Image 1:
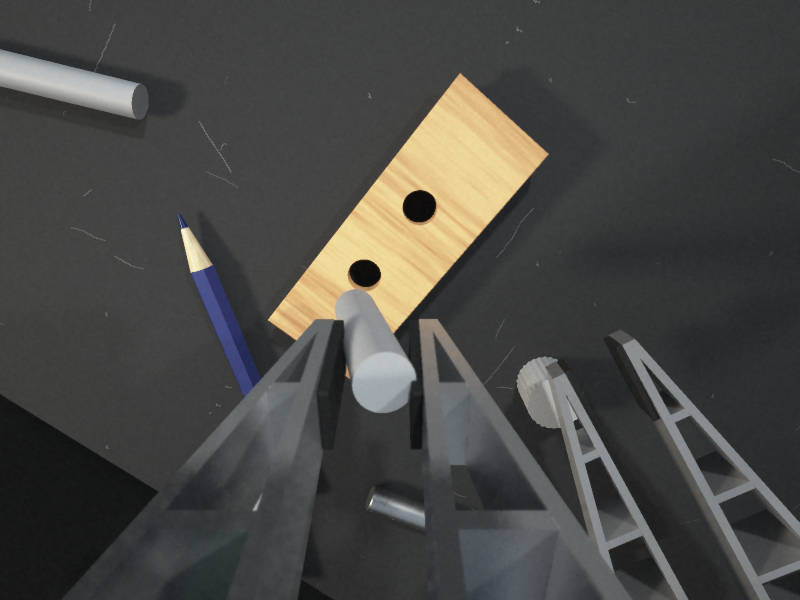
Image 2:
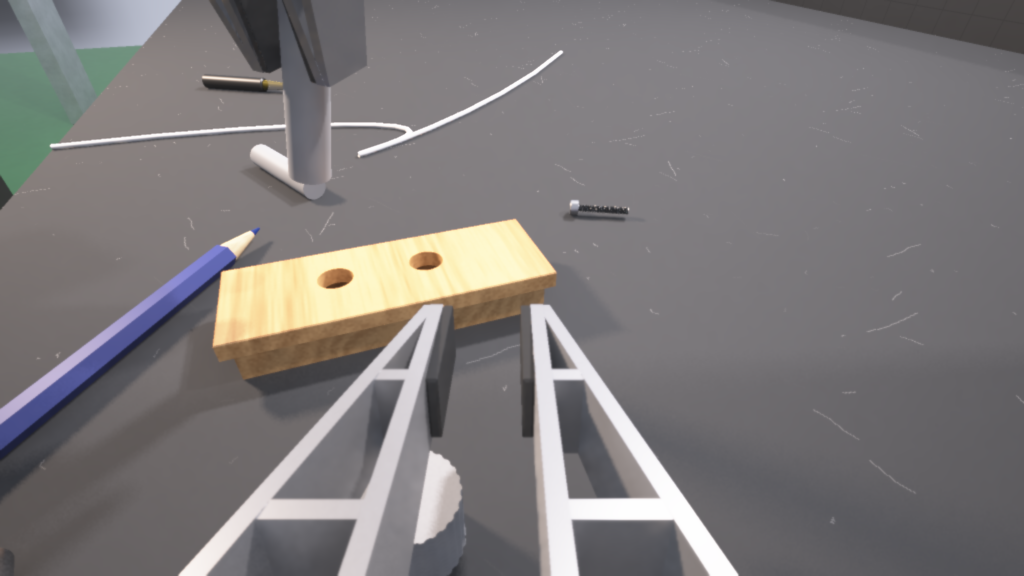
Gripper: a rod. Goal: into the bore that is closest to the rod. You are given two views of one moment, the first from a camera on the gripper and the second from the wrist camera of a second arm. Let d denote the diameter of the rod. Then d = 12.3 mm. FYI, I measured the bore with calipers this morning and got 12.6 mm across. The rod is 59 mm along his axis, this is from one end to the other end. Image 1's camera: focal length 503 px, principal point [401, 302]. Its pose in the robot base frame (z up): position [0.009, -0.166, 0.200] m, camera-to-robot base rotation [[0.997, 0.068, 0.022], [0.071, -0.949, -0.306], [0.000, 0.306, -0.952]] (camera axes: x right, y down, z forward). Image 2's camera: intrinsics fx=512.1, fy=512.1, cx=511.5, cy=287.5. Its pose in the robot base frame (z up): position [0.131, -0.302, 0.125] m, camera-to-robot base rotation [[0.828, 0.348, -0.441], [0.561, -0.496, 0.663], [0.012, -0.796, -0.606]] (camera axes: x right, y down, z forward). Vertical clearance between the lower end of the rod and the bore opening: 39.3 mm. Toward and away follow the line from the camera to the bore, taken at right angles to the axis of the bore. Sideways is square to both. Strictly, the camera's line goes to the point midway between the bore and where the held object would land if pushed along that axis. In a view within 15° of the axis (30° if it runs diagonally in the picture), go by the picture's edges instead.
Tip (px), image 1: [355, 309]
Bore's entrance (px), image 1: [364, 275]
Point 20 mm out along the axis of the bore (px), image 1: [360, 290]
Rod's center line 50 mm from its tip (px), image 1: [378, 366]
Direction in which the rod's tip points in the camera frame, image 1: [-0.18, -0.22, 0.96]
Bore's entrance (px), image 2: [335, 278]
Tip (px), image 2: [310, 174]
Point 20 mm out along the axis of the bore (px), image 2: [323, 229]
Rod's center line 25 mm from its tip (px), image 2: [307, 93]
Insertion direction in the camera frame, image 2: [-0.01, 0.80, 0.61]
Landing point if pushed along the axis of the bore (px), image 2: [335, 278]
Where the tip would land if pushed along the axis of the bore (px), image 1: [364, 275]

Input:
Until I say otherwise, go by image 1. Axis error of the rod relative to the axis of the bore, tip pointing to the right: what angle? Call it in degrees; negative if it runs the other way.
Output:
-9

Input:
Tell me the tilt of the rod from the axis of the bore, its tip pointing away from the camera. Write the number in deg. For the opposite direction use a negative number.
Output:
7

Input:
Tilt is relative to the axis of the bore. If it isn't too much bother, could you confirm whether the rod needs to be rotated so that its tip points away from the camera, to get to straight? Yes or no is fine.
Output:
No
